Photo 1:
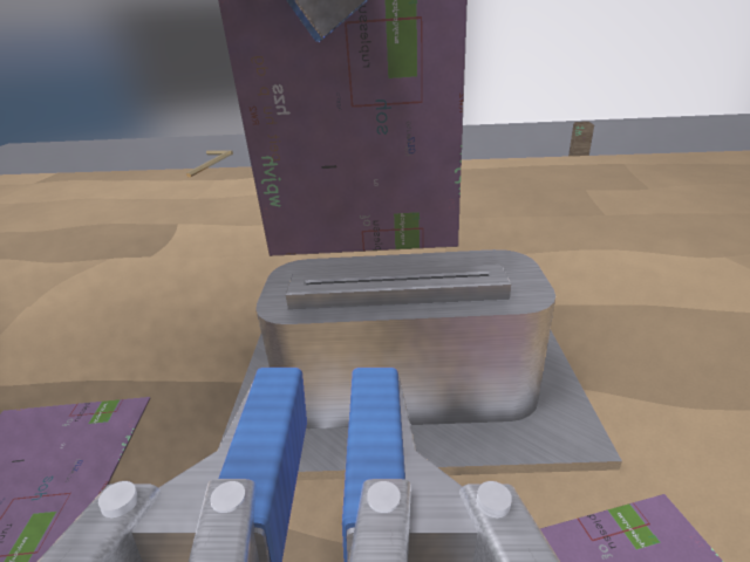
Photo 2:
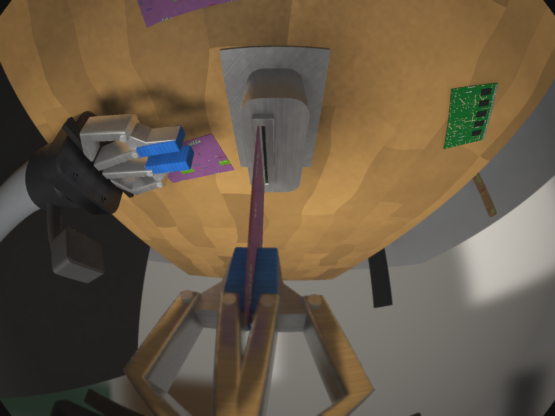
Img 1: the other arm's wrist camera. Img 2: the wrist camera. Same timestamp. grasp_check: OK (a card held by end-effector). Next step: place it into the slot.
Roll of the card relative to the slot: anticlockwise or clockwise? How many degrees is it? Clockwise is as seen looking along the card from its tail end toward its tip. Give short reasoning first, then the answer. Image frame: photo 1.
Across its tip, its midline runs from (274, 255) to (453, 246)
Matched to the slot, that would run from (274, 255) to (453, 246)
So it's rolled about 0°
So: 0 degrees

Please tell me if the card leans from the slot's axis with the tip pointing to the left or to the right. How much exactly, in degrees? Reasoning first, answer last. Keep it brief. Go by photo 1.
Tip at (363, 251)
50 mm back along its center line: (347, 57)
If it were straight, that would be at (347, 57)
The difference has a component of 0.0 px to the left
At about 4.35 px/mm, that's 0.0 / 4.35 = 0.0 mm
Its tail end leans asin(0.0 / 50) = 0° that way
So: 0 degrees

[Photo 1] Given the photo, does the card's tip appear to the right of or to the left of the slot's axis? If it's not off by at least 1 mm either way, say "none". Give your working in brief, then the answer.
Tip at (363, 251), slot at (396, 278)
Gap along the axis ≈ 10.2 mm
Pushed straight in, it lands at (365, 281)
Its miss has a component of 31.1 px to the left
Scale that way ≈ 3.36 px/mm
Offset = 31.1 / 3.36 = 9.3 mm
So: Left

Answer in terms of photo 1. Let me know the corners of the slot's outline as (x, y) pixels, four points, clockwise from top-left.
(307, 281), (486, 272), (487, 275), (307, 283)

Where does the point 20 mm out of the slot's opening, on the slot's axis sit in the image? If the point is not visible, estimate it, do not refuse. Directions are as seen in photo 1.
(394, 215)

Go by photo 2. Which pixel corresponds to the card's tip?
(261, 161)

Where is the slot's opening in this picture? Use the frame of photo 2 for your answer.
(265, 159)

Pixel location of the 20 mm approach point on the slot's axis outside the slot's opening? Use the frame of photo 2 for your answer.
(263, 184)

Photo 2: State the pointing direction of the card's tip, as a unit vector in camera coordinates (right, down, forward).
[0.00, -0.87, 0.49]

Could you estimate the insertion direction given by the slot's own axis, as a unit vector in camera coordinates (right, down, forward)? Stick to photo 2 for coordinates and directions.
[0.00, -0.87, 0.49]

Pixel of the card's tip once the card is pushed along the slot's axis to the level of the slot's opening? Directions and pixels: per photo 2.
(262, 149)

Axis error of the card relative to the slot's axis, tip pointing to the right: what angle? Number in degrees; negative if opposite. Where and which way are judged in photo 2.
0
